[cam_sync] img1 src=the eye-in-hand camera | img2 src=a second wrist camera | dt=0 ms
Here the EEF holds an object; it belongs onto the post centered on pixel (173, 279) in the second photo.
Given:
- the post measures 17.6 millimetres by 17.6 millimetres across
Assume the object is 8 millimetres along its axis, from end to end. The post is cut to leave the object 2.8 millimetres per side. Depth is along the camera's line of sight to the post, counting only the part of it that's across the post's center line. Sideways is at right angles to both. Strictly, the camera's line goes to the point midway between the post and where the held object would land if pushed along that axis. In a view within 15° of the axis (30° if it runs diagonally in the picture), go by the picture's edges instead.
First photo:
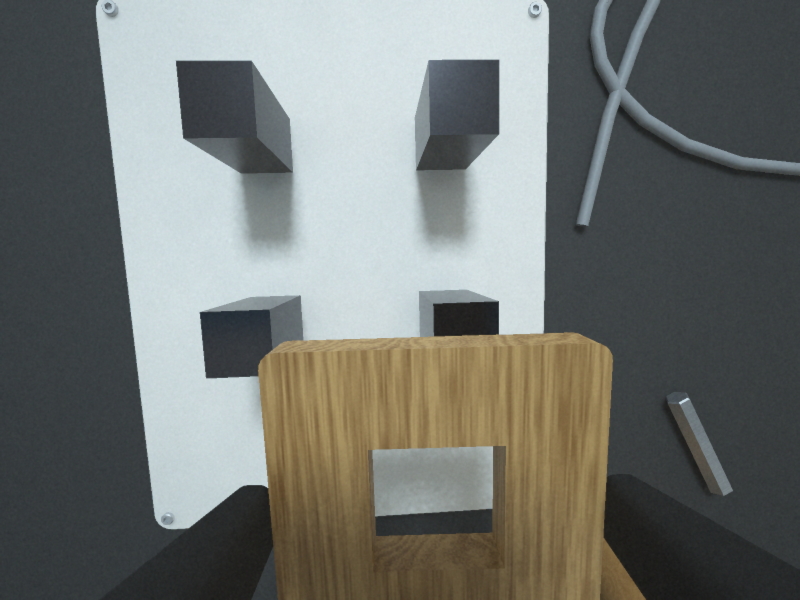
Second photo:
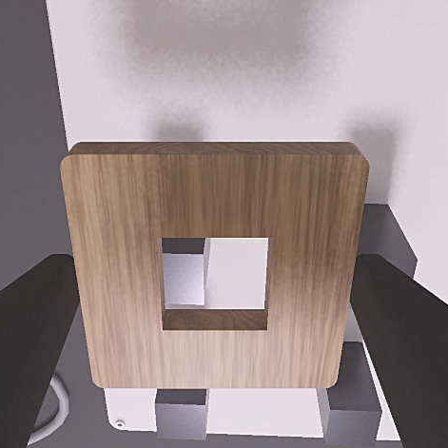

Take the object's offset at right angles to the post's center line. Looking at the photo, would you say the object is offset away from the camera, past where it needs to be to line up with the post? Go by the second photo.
No
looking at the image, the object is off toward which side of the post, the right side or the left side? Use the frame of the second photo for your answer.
the right side
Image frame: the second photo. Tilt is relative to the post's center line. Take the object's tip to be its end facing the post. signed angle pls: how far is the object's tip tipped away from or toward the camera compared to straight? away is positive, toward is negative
+1.7°
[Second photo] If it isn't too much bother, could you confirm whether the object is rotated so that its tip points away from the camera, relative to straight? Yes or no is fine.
Yes
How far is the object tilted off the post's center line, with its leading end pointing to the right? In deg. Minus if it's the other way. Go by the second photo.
-2.5
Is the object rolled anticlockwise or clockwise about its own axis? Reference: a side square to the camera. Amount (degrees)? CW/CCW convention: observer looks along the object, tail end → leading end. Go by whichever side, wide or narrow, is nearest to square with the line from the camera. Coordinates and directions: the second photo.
0.0°
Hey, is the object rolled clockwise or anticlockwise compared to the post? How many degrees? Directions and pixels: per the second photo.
0.0°
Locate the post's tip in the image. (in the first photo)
[466, 335]
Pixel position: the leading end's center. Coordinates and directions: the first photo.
[433, 480]
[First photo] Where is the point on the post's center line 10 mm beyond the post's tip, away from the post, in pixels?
[476, 343]
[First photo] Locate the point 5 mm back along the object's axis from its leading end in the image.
[435, 498]
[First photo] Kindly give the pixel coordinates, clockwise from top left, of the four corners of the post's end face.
[433, 303], [499, 301], [498, 365], [434, 368]
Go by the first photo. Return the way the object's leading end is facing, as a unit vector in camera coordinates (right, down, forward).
[0.00, -0.14, 0.99]
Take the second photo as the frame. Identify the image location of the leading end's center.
[214, 266]
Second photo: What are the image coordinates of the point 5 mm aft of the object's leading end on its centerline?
[214, 278]
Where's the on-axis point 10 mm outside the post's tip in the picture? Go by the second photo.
[169, 299]
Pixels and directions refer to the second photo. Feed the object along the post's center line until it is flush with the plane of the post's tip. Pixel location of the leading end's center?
[219, 211]
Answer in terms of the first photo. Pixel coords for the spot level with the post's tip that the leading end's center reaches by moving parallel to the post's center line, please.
[418, 417]
